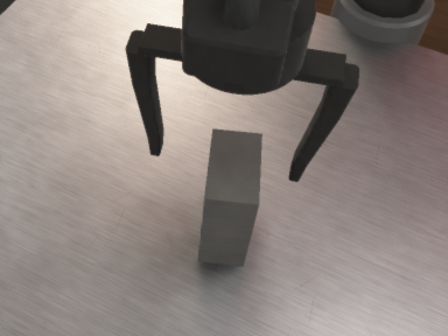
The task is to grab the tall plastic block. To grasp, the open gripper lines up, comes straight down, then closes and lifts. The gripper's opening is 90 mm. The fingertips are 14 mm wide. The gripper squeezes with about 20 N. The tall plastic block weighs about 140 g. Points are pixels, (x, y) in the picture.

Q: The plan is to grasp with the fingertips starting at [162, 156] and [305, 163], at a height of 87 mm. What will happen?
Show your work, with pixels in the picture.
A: Way in: clear.
Between the pads: nothing. They close 6 mm short of it.
Answer: The fingers miss it, and close on air.
